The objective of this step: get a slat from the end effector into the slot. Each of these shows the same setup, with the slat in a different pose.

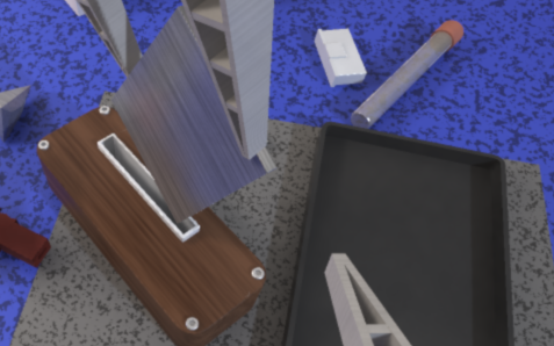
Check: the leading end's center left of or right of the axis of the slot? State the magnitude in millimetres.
right, 1.5 mm

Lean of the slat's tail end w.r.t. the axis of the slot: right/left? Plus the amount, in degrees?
right, 25 degrees

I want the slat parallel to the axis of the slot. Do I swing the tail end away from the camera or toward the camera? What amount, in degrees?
away, 14 degrees

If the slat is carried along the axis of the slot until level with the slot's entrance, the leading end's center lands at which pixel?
[149, 177]

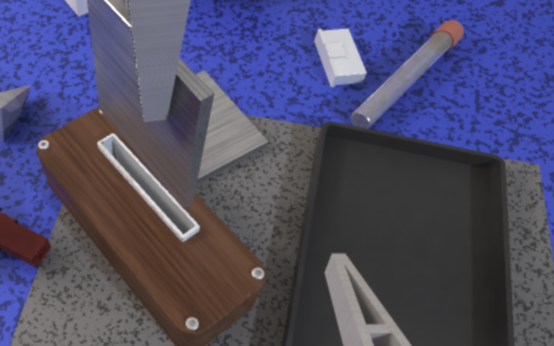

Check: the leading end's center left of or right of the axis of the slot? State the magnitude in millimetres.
left, 0.3 mm

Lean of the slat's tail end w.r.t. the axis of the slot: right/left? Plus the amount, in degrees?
right, 2 degrees

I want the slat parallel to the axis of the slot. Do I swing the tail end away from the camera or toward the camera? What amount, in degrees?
away, 2 degrees

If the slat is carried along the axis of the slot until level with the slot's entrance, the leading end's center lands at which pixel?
[145, 182]

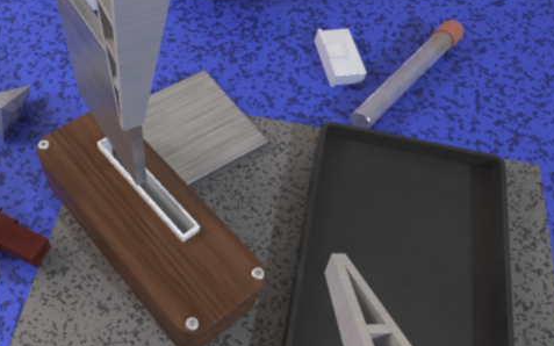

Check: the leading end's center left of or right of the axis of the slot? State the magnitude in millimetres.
left, 14.0 mm

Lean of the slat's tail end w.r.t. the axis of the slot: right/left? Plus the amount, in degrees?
left, 1 degree

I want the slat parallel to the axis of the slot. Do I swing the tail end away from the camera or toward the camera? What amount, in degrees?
0 degrees

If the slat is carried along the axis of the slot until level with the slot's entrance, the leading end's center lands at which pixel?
[113, 149]

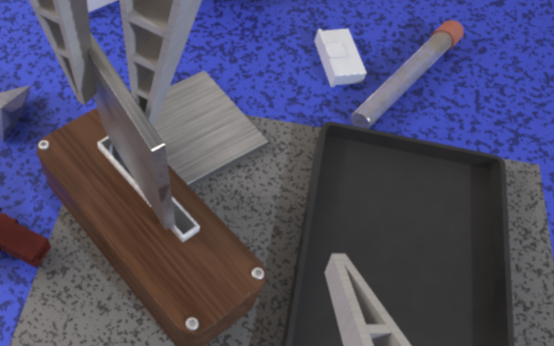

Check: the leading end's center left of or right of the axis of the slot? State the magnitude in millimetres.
left, 3.5 mm

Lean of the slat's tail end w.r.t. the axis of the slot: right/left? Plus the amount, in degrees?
left, 5 degrees

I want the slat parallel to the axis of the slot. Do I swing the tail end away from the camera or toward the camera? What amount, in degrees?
away, 5 degrees

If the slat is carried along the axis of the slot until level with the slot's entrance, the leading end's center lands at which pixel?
[138, 177]

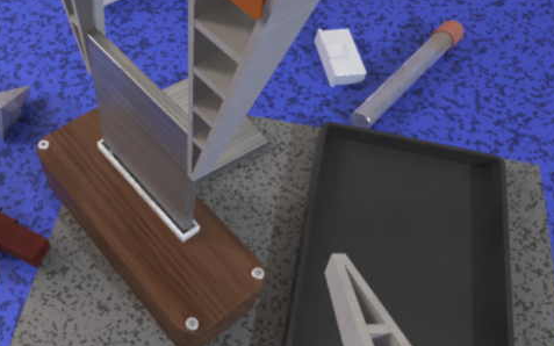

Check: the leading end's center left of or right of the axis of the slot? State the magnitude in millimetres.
0.0 mm

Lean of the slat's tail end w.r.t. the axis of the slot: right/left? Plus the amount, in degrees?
0 degrees

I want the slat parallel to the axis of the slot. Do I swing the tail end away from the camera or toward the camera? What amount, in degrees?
0 degrees

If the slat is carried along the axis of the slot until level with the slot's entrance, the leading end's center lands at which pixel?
[146, 182]

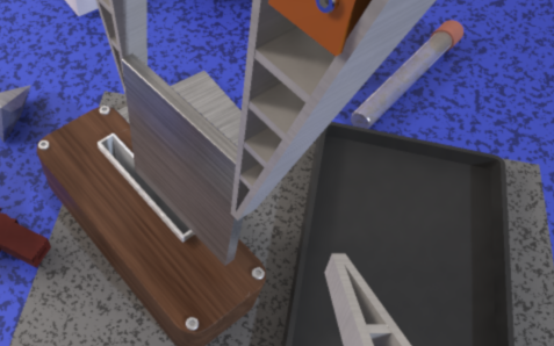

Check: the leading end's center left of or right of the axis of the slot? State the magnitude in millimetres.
right, 16.2 mm

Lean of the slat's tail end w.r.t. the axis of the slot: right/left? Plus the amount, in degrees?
left, 1 degree

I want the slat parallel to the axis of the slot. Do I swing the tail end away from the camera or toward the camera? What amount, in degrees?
toward, 2 degrees

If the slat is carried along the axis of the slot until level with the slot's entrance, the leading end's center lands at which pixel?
[181, 219]

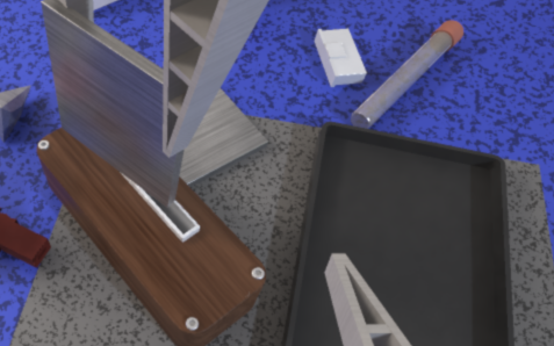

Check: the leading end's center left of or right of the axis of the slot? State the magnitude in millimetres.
left, 12.4 mm

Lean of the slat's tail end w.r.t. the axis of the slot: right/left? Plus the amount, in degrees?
right, 4 degrees

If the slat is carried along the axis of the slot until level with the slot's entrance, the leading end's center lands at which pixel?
[119, 183]

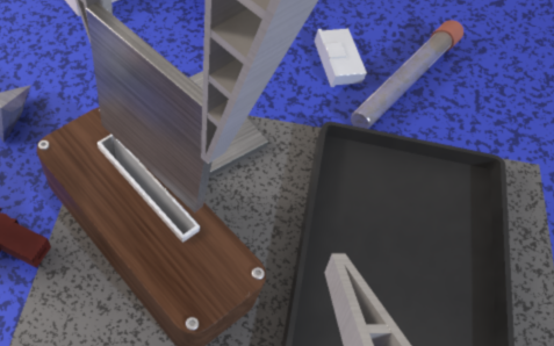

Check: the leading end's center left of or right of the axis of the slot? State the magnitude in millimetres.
right, 2.4 mm

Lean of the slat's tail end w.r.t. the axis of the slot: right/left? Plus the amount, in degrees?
right, 1 degree

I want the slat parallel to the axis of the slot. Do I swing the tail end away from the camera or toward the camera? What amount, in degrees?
away, 2 degrees

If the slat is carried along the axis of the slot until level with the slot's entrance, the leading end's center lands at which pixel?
[151, 178]
